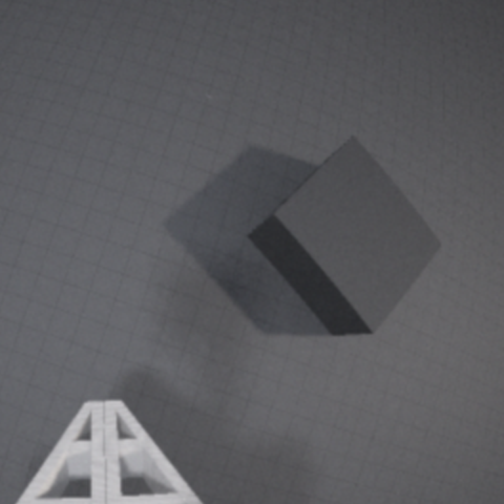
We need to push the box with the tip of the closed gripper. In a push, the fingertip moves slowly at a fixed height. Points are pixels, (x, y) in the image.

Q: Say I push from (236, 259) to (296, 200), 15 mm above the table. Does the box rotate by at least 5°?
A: Yes.
